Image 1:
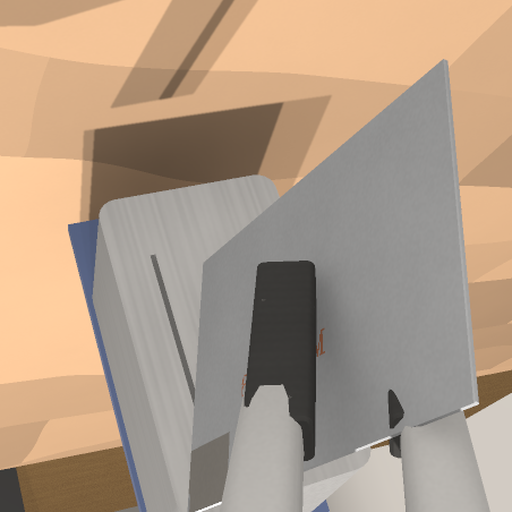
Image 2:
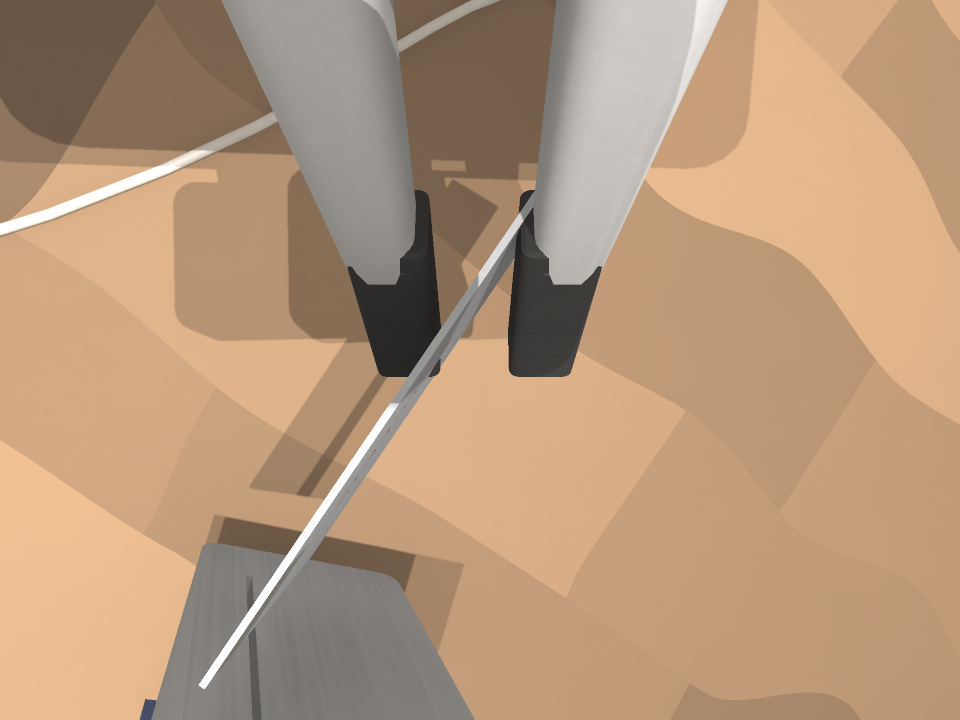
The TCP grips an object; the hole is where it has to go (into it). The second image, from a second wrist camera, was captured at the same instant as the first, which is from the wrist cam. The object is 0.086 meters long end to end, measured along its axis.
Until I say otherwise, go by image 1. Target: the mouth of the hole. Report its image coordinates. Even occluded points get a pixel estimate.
[184, 363]
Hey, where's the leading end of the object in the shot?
[197, 380]
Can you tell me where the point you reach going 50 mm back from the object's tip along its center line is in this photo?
[323, 300]
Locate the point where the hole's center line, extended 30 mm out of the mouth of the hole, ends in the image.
[202, 310]
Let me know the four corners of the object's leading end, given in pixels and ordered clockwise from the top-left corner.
[202, 268], [206, 269], [191, 508], [187, 507]
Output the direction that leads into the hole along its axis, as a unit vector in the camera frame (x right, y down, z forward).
[-0.26, 0.49, 0.83]
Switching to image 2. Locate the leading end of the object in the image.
[267, 606]
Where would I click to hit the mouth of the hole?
[252, 637]
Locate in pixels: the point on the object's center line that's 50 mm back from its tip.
[448, 341]
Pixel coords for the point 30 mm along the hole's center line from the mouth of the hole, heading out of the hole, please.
[304, 463]
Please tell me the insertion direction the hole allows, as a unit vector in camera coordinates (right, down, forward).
[-0.29, 0.96, 0.01]
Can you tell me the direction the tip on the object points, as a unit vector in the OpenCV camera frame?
[-0.56, 0.83, 0.03]
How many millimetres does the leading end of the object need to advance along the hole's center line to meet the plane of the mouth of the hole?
8 mm
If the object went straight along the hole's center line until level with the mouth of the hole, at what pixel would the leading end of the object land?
[252, 657]
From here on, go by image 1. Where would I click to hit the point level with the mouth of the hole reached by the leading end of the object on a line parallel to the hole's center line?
[192, 393]
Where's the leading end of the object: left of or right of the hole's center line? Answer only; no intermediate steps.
Right
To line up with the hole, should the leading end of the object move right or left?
Left
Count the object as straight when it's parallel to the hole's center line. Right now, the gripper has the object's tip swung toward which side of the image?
Left
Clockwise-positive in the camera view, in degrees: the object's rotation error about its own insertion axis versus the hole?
19°
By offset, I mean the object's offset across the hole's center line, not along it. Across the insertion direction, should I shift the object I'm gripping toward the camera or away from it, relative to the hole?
I should shift it away from the camera.
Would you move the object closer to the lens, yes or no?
No
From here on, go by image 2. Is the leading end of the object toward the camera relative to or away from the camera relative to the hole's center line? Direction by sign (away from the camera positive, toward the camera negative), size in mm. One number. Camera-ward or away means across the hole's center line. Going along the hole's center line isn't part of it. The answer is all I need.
-7
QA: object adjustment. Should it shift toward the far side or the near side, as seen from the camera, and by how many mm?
Far side, 7 mm
